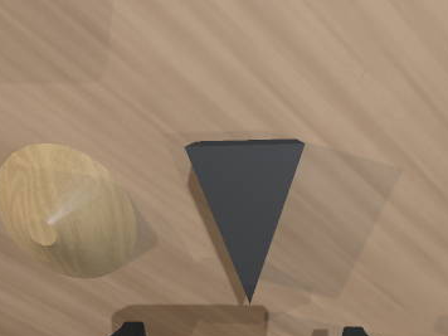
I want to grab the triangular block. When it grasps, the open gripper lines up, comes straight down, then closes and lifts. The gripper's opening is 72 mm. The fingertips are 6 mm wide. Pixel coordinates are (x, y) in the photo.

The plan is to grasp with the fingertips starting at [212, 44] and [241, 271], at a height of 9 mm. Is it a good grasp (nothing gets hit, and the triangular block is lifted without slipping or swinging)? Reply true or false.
false
